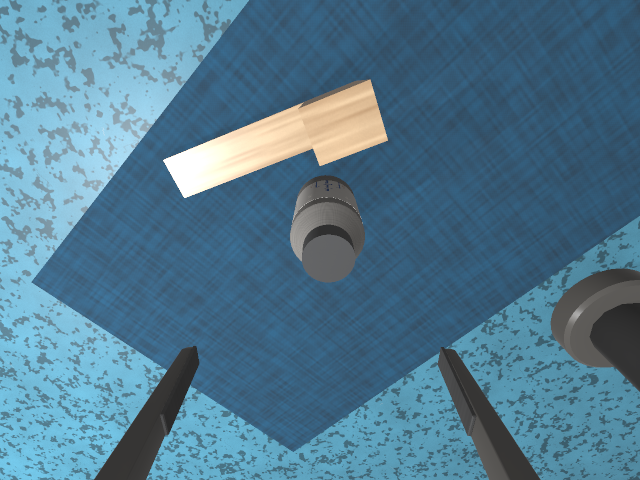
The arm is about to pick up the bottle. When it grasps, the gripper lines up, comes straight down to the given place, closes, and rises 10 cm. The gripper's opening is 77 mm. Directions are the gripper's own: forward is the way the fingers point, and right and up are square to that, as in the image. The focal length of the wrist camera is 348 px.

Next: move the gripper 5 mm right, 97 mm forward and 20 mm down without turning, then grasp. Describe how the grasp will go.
It slips out of the fingers as they lift.

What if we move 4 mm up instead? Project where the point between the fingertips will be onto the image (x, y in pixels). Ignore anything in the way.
(318, 345)

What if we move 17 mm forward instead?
(318, 321)

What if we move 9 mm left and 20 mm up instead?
(289, 303)

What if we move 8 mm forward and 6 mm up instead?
(318, 323)

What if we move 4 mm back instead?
(318, 364)

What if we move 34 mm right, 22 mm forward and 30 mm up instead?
(418, 242)

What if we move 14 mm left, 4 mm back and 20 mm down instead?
(276, 411)

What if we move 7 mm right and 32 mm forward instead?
(337, 298)
